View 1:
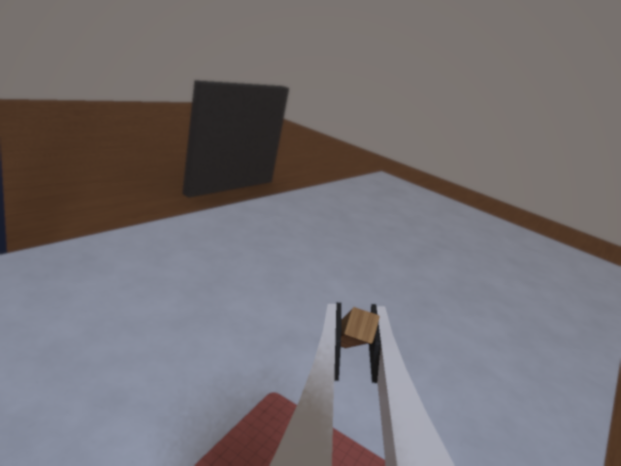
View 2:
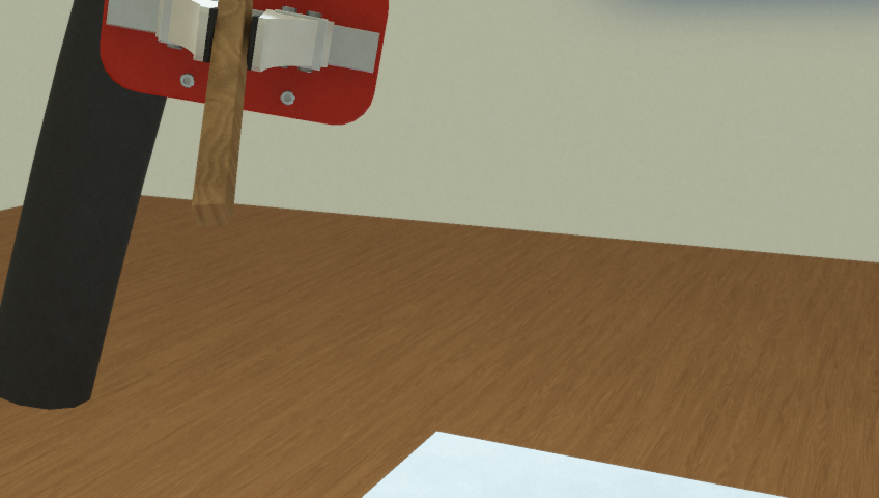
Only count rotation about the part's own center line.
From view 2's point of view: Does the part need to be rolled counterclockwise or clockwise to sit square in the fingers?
clockwise
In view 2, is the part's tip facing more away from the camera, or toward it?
toward
